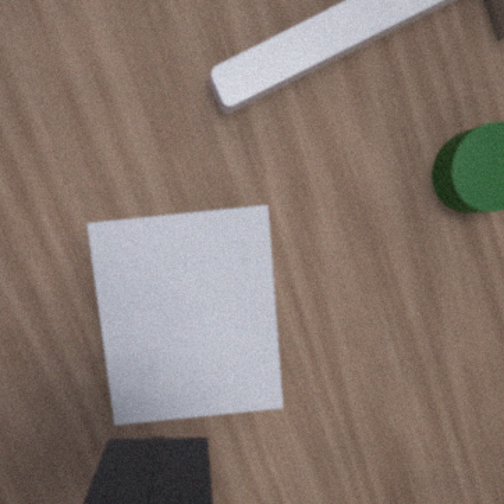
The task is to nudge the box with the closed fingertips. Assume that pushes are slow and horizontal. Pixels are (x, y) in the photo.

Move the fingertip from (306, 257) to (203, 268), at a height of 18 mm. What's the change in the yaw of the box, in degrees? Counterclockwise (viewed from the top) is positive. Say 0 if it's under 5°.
23
